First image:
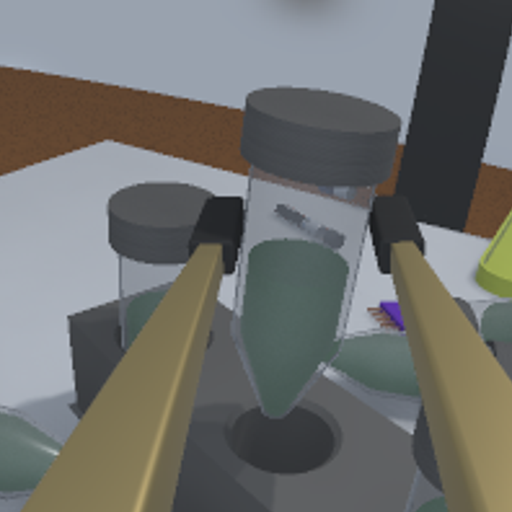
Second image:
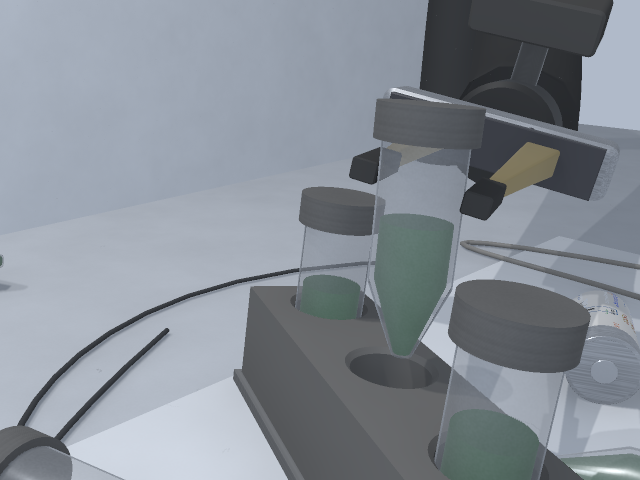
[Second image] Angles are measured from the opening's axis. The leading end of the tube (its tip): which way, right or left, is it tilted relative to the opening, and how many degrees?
Right, 2.6°
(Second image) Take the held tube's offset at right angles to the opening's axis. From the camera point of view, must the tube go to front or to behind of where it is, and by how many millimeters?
To behind, 2.4 mm
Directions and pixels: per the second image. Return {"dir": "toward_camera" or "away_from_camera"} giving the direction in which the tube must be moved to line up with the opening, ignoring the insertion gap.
{"dir": "away_from_camera"}
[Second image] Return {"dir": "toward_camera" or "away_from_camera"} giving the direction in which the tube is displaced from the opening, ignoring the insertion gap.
{"dir": "toward_camera"}
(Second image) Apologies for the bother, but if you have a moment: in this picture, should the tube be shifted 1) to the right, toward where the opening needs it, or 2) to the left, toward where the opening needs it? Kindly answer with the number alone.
2
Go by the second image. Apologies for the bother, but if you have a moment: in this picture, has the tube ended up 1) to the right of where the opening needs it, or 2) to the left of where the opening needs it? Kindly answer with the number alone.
1
